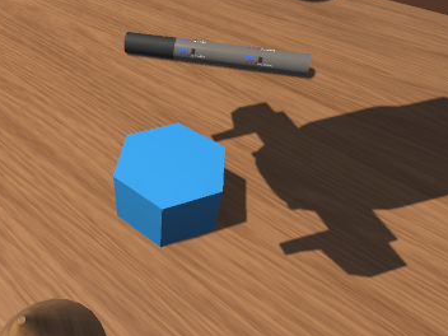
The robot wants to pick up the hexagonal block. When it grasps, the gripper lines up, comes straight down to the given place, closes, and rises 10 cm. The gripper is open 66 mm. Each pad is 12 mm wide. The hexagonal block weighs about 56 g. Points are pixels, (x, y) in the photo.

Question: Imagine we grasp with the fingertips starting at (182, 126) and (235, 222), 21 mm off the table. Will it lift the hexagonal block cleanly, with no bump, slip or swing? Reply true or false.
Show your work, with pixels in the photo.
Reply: Way in: clear.
The fingers overlap it by 9 mm from their tips.
Width at the pads: 48 mm
Once gripped, the pads press on it head-on.
Weight: about 56 g
Center of mass: (169, 182), 17 mm horizontally from the middle of where it's gripped
The pads can hold that.
Answer: true
